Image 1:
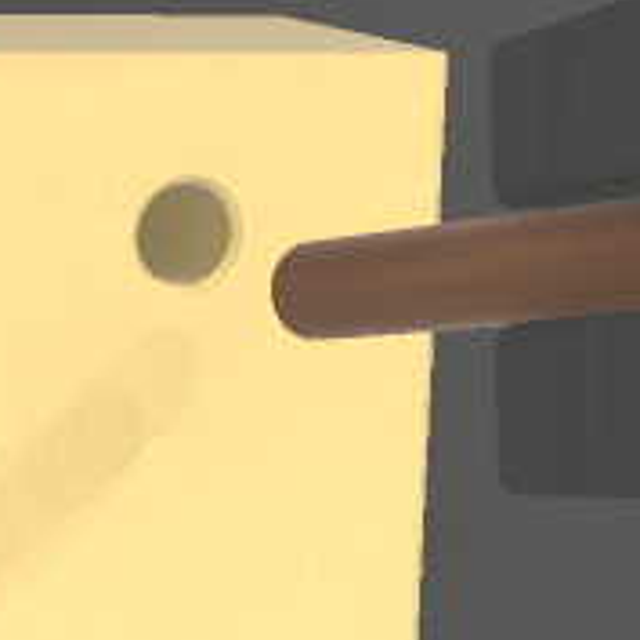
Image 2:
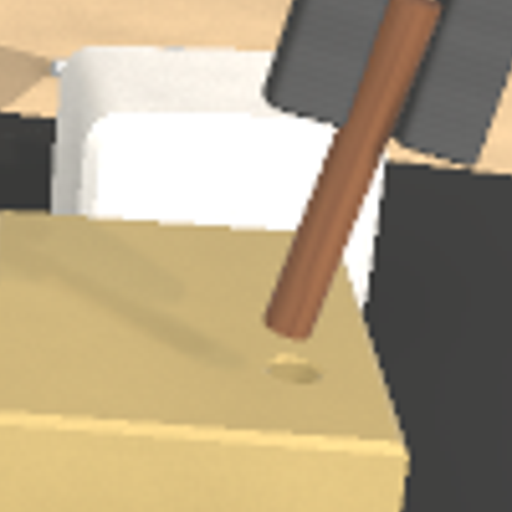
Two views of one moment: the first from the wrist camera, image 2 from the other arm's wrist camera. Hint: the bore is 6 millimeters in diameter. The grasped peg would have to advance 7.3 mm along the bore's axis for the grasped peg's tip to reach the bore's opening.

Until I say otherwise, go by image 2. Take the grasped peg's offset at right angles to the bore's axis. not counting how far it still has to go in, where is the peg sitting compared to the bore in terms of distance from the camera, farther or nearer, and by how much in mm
nearer, 4.9 mm
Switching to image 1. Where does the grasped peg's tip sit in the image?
[314, 290]
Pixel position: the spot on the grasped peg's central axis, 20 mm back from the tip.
[502, 270]
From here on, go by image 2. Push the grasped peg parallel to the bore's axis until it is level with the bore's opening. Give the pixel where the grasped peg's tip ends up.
[279, 385]
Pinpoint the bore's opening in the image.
[294, 369]
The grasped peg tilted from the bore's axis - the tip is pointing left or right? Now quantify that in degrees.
13° left
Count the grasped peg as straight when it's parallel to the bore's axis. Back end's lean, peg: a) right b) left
a
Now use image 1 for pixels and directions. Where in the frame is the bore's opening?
[188, 235]
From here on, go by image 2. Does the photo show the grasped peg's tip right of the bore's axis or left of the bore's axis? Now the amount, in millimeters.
1.4 mm left
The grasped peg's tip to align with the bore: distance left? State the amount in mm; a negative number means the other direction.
-1.4
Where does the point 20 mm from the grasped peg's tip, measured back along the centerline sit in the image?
[349, 168]
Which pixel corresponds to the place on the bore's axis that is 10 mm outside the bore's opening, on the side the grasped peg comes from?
[304, 289]
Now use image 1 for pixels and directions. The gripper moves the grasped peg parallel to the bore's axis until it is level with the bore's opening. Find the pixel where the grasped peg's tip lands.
[258, 269]
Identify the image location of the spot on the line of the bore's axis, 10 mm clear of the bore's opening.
[264, 264]
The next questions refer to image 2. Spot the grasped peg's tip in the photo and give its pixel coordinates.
[286, 327]
